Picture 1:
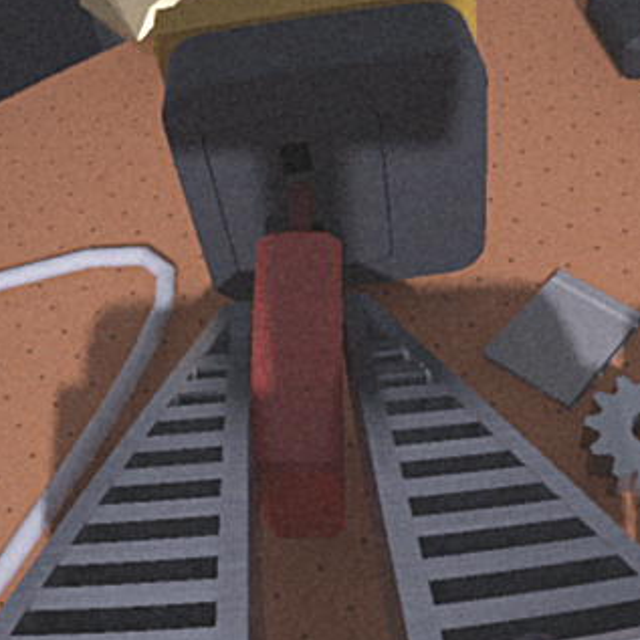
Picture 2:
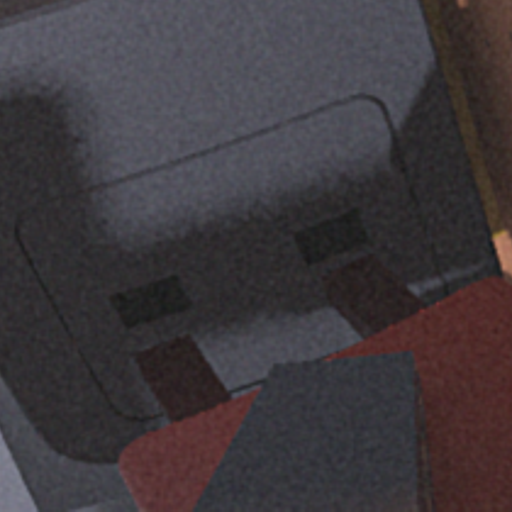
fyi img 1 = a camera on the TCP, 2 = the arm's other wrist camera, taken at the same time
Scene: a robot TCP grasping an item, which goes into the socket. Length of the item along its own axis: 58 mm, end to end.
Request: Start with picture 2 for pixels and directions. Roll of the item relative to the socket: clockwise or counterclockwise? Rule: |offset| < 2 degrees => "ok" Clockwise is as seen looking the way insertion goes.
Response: clockwise
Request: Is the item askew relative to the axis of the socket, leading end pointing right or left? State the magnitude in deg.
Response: left, 11 degrees
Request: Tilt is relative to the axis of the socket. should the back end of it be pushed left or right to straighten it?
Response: left
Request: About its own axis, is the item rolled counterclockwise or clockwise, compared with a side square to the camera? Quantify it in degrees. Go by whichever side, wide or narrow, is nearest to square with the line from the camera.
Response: clockwise, 15 degrees
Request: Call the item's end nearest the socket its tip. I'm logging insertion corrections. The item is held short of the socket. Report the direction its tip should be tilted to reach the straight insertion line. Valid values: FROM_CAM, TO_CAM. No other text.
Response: FROM_CAM
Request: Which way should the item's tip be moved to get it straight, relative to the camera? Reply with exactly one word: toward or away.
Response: away
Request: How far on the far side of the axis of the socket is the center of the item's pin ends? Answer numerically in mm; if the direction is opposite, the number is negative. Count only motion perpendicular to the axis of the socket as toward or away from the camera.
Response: 0.5
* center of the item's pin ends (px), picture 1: [303, 225]
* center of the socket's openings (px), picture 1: [303, 200]
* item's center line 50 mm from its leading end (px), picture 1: [302, 463]
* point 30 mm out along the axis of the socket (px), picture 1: [314, 308]
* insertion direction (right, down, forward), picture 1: [-0.12, -0.77, 0.62]
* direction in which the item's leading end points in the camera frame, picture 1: [-0.03, -0.89, 0.46]
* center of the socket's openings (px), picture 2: [244, 273]
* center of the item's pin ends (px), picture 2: [258, 314]
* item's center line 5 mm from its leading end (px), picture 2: [278, 340]
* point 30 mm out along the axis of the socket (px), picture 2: [313, 445]
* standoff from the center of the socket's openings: 7.7 mm
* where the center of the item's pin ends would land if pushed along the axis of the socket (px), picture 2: [243, 276]
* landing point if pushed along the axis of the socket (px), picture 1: [301, 199]
